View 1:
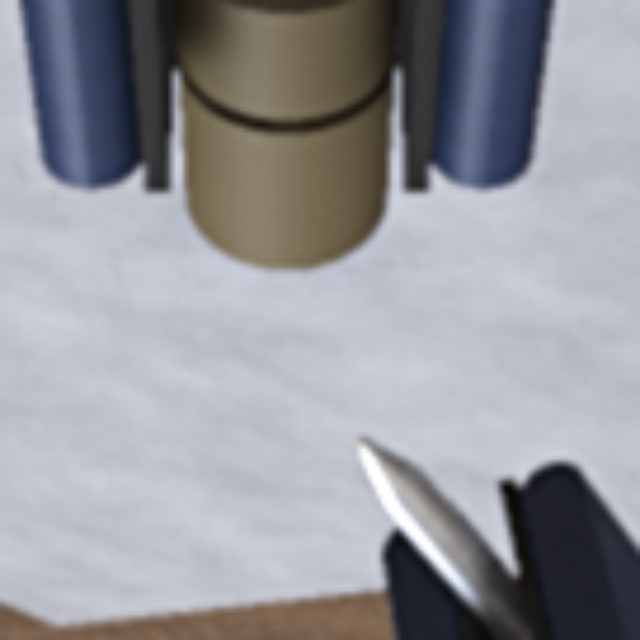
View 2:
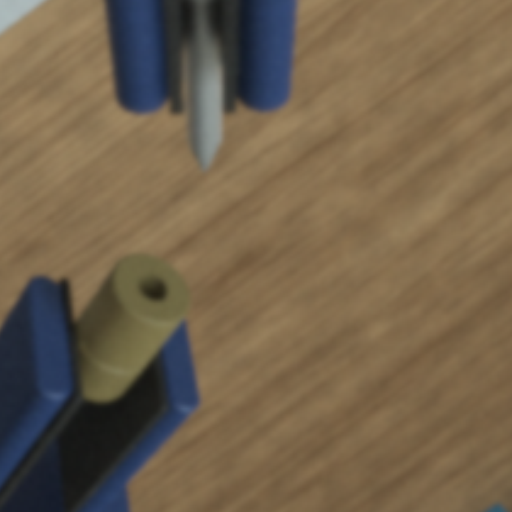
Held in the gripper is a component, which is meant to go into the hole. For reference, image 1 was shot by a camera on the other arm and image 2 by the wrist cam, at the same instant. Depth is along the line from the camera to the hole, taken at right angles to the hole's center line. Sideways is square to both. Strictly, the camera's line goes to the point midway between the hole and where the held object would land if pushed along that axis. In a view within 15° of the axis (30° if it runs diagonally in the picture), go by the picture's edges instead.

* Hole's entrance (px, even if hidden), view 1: [287, 194]
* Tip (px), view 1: [361, 441]
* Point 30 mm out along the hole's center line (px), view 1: [287, 453]
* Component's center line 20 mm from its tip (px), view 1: [474, 571]
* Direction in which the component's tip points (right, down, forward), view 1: [-0.47, -0.53, -0.70]
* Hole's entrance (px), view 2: [152, 287]
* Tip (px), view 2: [204, 170]
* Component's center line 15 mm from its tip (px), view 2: [202, 93]
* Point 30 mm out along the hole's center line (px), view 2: [249, 158]
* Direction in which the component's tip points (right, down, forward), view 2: [0.02, 0.55, 0.84]
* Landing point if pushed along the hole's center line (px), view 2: [119, 287]
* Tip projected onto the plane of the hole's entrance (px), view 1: [373, 205]
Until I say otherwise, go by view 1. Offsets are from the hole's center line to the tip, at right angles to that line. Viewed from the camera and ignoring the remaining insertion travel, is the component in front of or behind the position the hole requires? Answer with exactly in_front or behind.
in_front
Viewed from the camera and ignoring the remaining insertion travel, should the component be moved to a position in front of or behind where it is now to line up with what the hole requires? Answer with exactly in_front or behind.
behind
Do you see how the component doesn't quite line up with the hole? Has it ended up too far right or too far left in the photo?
It's ended up too far right.
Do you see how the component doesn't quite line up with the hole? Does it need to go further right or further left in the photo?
It needs to go further left.
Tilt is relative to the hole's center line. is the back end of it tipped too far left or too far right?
right
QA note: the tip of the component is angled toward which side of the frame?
Left
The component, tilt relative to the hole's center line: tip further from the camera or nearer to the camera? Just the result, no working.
Further
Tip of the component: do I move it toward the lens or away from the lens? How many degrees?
Toward the lens, 2°
